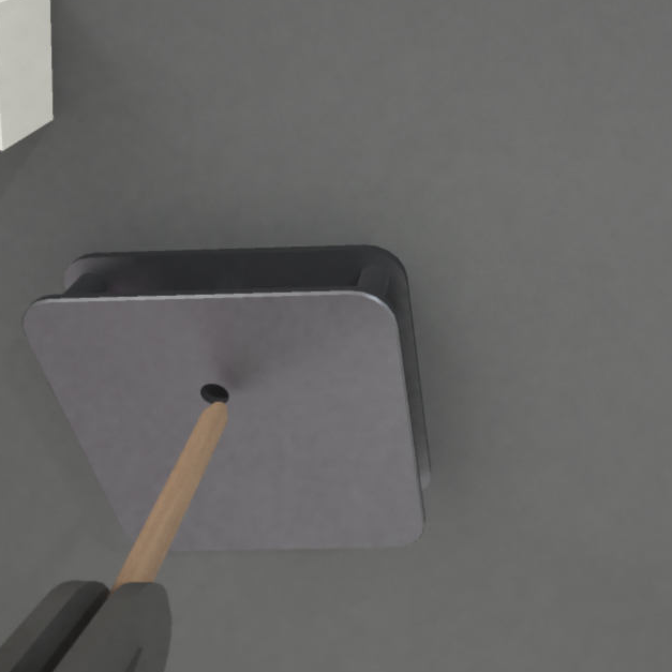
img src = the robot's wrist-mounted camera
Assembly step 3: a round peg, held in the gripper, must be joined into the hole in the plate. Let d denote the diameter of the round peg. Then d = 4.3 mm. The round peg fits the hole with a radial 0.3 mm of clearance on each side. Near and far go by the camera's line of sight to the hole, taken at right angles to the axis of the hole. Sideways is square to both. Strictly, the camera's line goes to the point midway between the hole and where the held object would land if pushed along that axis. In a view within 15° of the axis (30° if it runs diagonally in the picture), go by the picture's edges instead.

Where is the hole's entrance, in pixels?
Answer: [214, 394]
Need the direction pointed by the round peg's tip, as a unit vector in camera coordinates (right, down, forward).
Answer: [0.01, -0.56, 0.83]
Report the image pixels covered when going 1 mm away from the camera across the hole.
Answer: 4.2
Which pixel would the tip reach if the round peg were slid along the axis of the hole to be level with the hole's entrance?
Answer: [226, 393]
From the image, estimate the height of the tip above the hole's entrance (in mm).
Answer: 3.5 mm
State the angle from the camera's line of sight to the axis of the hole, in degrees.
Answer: 45.2 deg
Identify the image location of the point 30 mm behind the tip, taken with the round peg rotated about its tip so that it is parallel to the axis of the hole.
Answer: [146, 555]
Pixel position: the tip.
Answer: [219, 407]
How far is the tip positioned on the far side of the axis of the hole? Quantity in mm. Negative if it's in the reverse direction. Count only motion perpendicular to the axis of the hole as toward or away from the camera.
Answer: -1.2
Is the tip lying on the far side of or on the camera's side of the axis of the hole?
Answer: camera's side
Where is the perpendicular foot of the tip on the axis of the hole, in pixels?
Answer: [207, 407]
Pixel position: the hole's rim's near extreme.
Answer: [219, 385]
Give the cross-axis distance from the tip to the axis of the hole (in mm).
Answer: 2.1 mm
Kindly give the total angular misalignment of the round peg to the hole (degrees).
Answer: 0.2 deg
